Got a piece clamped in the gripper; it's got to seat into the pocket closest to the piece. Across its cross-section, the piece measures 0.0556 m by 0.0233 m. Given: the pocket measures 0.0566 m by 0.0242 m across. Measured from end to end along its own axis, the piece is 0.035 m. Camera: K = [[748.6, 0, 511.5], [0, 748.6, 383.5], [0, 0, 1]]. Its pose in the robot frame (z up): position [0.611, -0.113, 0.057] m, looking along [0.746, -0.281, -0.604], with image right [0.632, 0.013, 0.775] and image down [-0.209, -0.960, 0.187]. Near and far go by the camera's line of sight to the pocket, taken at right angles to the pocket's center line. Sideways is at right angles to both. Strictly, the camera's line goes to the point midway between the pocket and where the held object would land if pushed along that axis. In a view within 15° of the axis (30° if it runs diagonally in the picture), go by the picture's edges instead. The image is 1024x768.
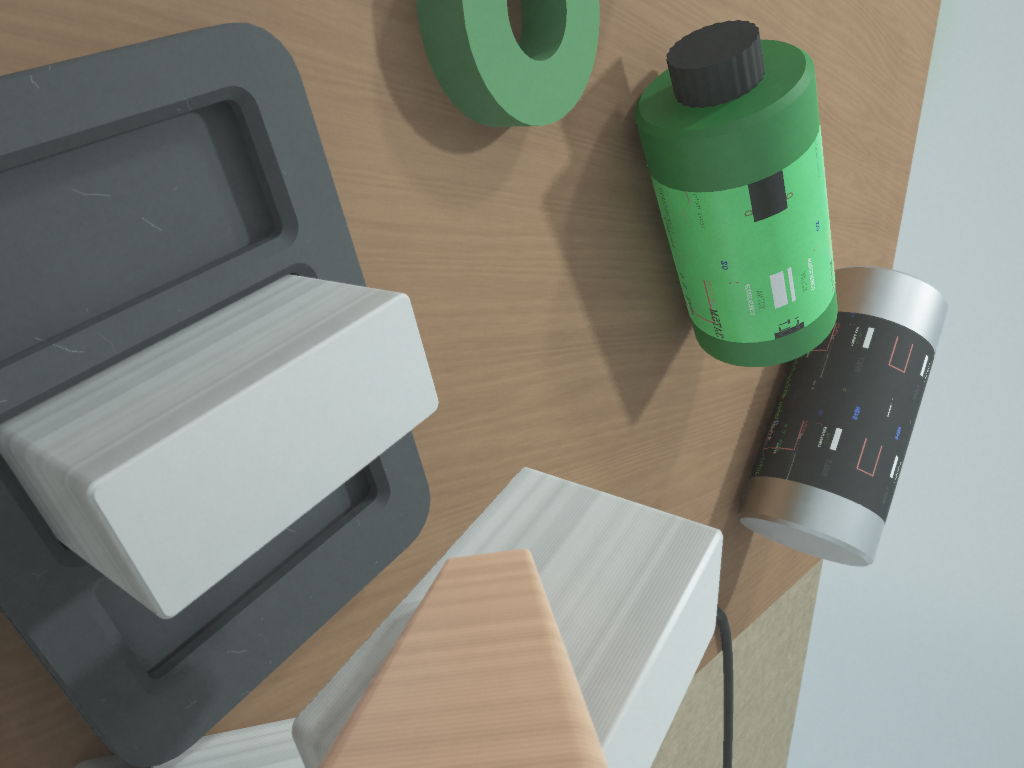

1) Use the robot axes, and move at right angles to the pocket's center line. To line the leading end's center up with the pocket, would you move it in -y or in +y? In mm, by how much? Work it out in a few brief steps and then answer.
Move down in the image ≈ 1.0 mm, along [-0.69, -0.72, 0.00]
Move away from the camera ≈ 1.1 mm, along [0.72, -0.69, 0.00]
y: 1.0 × -0.72 + 1.1 × -0.69 = -1.5 mm
Answer: -y, 1.5 mm
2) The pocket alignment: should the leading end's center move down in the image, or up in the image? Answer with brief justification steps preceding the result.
Leading end at [437, 623], pocket at [264, 537]
Gap along the axis ≈ 46.6 mm
Pushed straight in, it lands at [263, 531]
Its miss has a component of 5.2 px up in the image
Scale that way ≈ 5.51 px/mm
Offset = 5.2 / 5.51 = 0.9 mm
Answer: down
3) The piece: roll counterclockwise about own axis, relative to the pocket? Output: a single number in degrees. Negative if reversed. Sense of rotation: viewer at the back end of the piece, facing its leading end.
-2
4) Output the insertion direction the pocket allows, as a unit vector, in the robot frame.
[0.00, 0.00, -1.00]
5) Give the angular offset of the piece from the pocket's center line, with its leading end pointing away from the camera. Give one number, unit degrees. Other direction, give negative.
-8
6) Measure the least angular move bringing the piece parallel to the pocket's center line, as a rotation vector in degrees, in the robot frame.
[-4, -7, 0]
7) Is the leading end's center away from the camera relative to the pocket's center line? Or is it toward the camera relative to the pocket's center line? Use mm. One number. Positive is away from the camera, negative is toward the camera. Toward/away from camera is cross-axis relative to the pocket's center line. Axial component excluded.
-1.1
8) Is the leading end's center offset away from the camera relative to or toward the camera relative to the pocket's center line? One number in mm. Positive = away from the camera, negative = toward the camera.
-1.1
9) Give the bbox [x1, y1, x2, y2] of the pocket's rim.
[95, 408, 385, 689]
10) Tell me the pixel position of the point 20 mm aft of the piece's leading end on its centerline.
[550, 677]
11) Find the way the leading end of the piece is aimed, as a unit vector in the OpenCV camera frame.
[-0.84, -0.22, 0.49]
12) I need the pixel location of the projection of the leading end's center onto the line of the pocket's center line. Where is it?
[438, 631]
